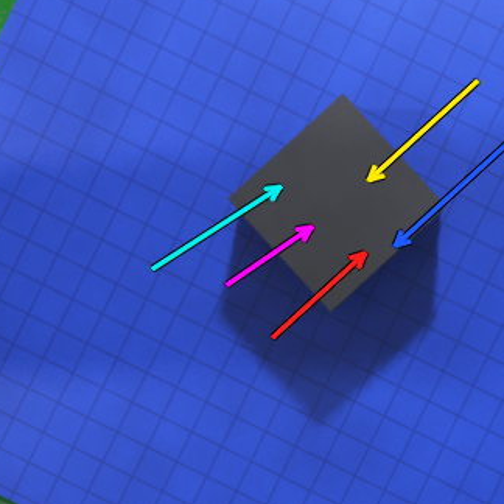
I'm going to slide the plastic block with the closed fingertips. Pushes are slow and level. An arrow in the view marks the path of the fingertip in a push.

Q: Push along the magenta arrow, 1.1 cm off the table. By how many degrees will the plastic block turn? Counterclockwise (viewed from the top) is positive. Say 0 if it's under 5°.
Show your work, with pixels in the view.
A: The push goes from (227, 284) to (310, 227).
In the view, it goes mostly right.
The center of mass is at (338, 206).
The push's line passes through the center of mass.
Pushing right, through the center of mass, slides it with almost no turn.
Answer: 0
